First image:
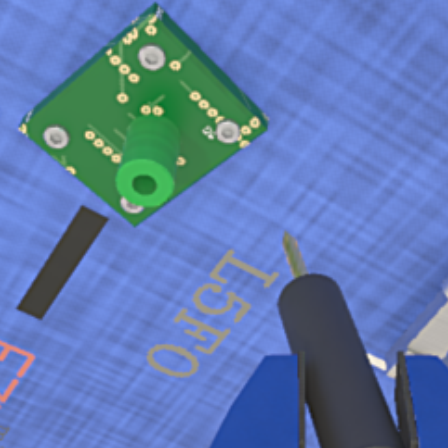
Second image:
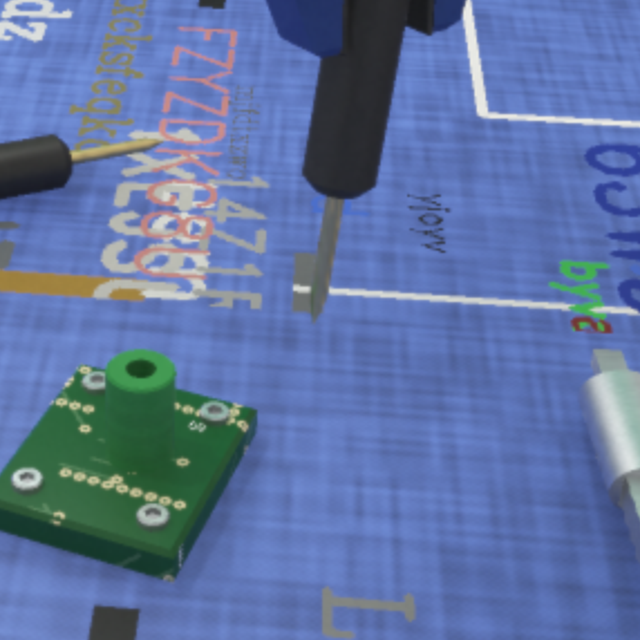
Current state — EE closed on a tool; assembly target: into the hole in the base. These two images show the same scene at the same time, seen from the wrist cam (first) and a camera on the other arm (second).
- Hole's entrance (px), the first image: (144, 185)
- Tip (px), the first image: (285, 231)
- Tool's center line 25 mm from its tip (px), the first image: (311, 306)
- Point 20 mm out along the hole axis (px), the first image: (131, 252)
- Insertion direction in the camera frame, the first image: [0.01, -0.69, 0.72]
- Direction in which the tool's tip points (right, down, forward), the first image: [-0.18, -0.59, 0.79]
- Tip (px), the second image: (313, 322)
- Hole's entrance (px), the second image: (140, 368)
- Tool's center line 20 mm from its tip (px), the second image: (335, 200)
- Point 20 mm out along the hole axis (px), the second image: (142, 257)
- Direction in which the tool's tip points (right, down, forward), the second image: [-0.12, 0.93, 0.35]
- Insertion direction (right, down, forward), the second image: [-0.01, 0.85, 0.53]
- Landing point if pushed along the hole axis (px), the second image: (311, 347)
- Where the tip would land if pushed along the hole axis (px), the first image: (285, 216)
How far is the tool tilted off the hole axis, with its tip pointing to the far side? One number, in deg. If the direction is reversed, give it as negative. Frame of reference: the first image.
+9
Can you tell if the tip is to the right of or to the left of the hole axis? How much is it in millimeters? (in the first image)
27 mm right
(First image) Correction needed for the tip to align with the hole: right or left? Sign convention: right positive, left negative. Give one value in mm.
-27
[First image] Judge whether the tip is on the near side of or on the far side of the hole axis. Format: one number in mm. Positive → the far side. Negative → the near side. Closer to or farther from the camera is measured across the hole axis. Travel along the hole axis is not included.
+3
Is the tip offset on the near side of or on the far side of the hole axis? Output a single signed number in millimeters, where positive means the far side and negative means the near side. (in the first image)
+3
